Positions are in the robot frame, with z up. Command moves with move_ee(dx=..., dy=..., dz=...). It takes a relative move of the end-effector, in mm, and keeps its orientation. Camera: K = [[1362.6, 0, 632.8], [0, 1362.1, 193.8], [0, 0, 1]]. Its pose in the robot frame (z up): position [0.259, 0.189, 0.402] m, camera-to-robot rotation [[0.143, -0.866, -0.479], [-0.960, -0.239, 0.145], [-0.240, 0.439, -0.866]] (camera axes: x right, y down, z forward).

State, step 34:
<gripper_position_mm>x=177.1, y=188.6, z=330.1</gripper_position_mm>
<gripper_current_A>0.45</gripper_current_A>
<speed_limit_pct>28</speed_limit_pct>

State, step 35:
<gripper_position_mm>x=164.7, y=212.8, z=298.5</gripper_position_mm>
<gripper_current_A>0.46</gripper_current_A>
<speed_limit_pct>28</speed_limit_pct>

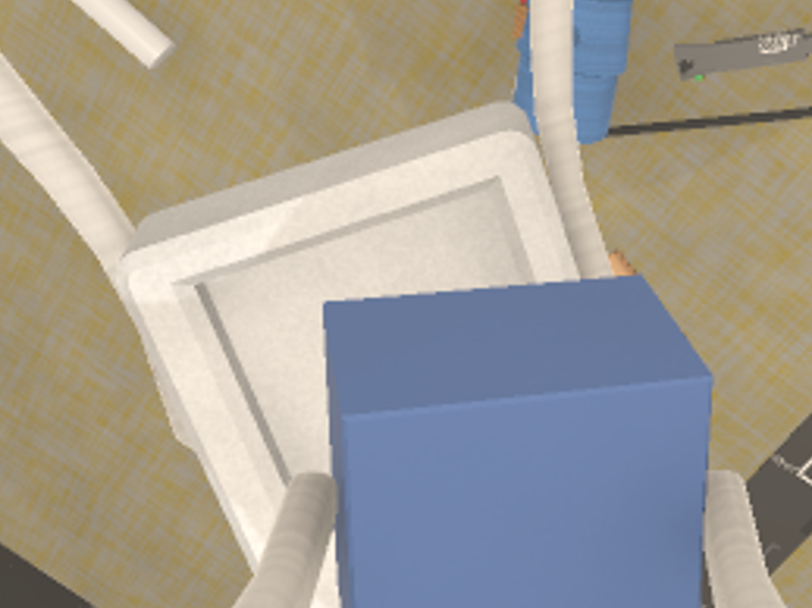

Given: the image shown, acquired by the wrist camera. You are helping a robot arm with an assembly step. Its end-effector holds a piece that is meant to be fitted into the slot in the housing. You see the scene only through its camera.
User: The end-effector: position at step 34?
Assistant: x=177.1, y=188.6, z=330.1
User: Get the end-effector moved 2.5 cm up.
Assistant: move_ee(dx=0.0, dy=0.0, dz=25.0)
